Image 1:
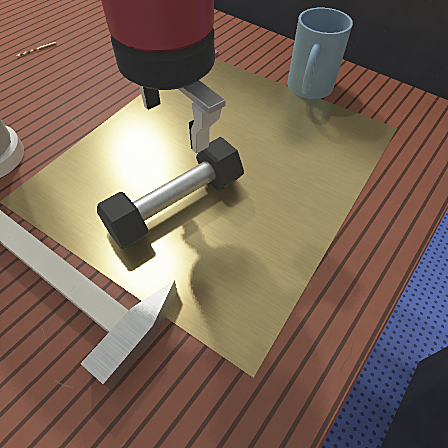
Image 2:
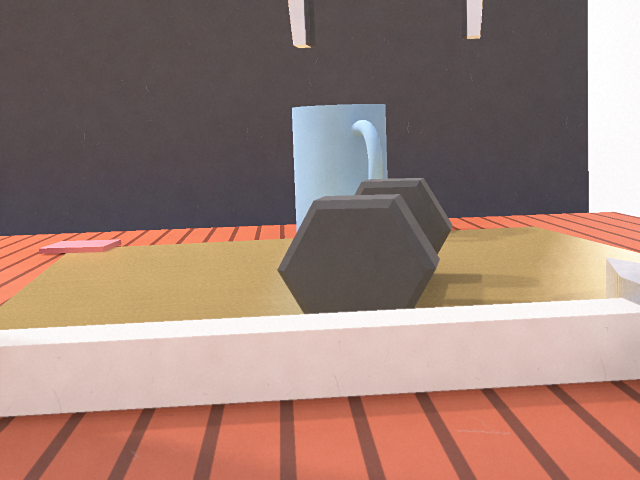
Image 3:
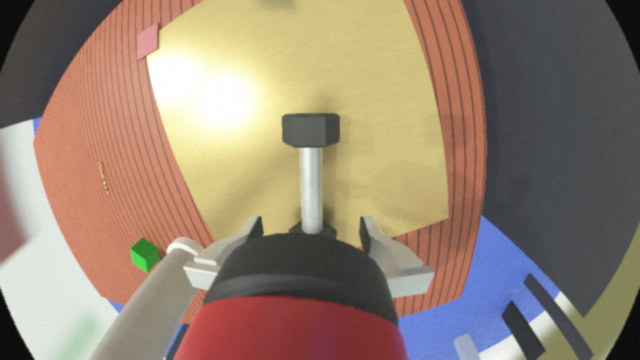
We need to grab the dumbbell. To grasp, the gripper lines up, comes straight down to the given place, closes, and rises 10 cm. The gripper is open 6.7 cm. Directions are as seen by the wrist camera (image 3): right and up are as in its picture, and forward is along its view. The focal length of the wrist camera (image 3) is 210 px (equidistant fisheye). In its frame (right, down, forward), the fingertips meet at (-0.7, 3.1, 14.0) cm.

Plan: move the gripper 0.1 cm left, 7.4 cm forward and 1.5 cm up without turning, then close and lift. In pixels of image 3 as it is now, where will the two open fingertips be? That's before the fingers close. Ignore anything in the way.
(280, 195) and (345, 195)

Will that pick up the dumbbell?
No.
